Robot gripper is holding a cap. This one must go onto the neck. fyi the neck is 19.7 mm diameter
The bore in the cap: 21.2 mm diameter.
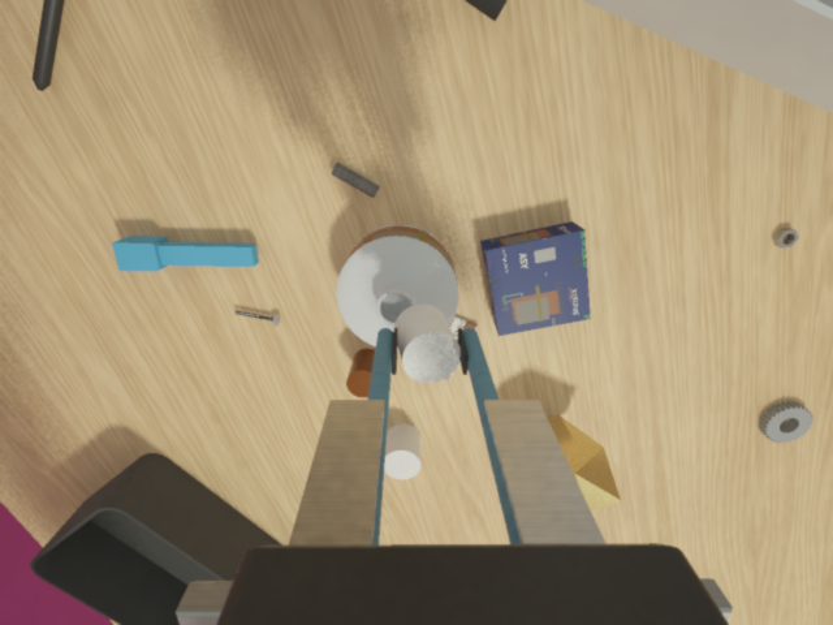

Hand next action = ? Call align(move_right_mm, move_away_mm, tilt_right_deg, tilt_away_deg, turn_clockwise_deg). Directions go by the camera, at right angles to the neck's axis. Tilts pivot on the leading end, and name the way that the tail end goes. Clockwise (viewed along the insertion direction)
align(-12.4, -0.6, -11, -1, 0)

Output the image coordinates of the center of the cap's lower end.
(420, 327)

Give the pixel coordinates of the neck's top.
(395, 308)

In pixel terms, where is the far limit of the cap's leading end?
(417, 350)

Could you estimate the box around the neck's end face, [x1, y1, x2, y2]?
[376, 290, 415, 326]

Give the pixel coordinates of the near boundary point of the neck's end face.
(397, 290)

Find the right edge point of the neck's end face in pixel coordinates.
(415, 310)

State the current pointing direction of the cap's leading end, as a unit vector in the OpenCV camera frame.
[-0.17, -0.43, 0.88]

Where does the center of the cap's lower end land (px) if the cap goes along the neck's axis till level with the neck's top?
(420, 311)

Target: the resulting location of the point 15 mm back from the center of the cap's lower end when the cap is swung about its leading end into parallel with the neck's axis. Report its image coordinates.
(420, 343)
